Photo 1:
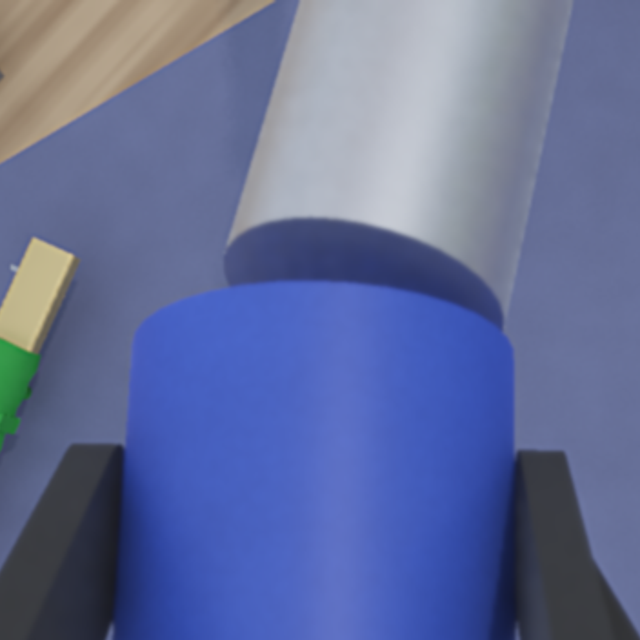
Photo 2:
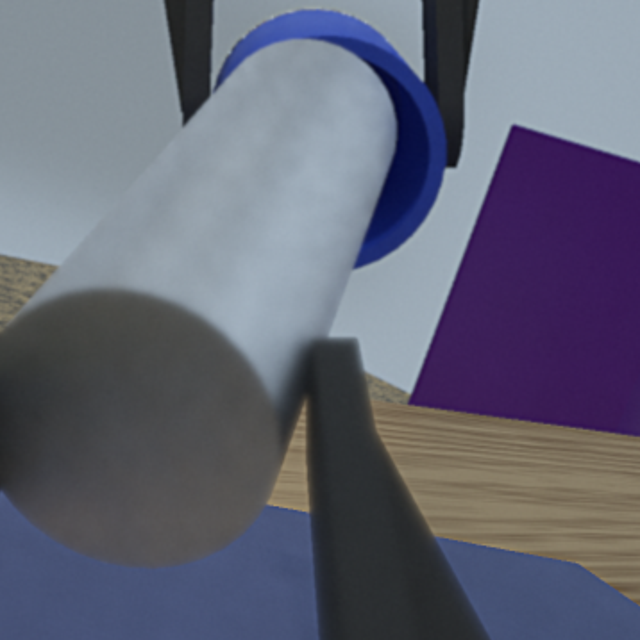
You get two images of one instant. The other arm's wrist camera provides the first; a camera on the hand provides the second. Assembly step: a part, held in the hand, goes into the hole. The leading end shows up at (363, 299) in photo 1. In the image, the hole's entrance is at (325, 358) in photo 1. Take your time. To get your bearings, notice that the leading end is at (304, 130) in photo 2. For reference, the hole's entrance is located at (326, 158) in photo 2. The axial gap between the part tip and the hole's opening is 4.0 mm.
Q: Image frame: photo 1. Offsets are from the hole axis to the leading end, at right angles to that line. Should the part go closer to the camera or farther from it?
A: Farther
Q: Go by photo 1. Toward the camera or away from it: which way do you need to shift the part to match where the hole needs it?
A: Away
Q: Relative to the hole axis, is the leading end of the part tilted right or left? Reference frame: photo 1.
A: Left
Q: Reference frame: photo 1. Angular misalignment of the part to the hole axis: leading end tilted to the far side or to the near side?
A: Near side
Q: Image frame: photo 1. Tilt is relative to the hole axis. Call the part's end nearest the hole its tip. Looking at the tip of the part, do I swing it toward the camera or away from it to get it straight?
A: Away
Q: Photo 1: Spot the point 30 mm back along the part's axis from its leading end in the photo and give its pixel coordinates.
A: (430, 32)
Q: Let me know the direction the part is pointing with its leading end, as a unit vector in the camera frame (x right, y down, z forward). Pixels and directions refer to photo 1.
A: [-0.21, 0.91, -0.36]
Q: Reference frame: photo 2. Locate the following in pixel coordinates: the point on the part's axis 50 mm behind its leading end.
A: (232, 252)
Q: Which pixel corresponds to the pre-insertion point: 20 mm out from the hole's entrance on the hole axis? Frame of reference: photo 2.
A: (335, 188)
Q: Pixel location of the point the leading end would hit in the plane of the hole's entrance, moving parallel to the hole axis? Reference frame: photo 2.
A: (303, 125)
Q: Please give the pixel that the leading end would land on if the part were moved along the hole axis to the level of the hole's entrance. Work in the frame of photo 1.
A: (362, 341)
